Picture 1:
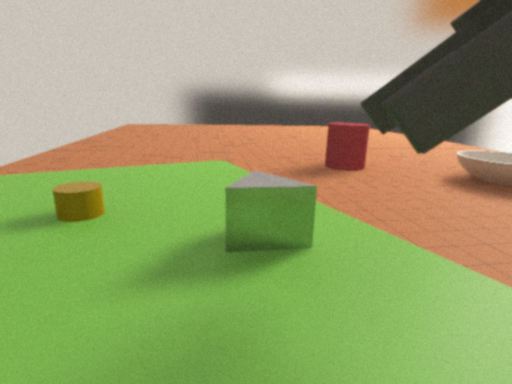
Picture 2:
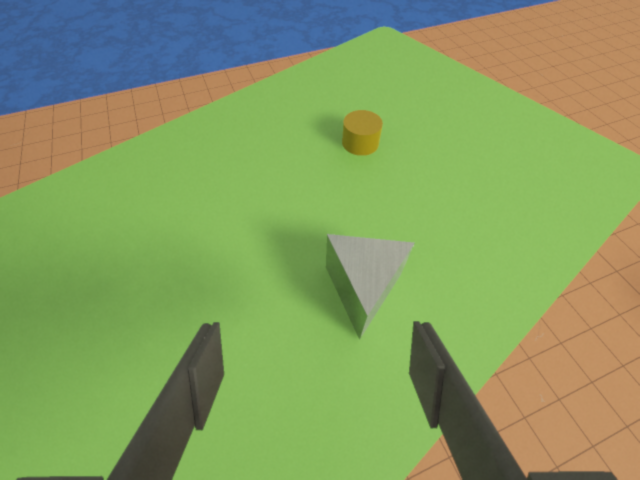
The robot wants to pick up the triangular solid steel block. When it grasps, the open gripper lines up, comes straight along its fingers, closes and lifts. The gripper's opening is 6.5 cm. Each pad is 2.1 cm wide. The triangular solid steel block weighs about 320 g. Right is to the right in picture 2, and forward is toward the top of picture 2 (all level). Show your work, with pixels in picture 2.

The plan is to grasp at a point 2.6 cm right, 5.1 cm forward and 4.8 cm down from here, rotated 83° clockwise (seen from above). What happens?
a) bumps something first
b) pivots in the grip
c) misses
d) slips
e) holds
Open fingertips: (354, 230) and (378, 337)
Their height above the table: 2.6 cm
Way in: clear.
The fingers overlap it by 2.1 cm from their tips.
Width at the pads: 4.8 cm
Once gripped, the pads press on it head-on.
Weight: about 320 g
Center of mass: (365, 278)
The pads can hold that.
Answer: e
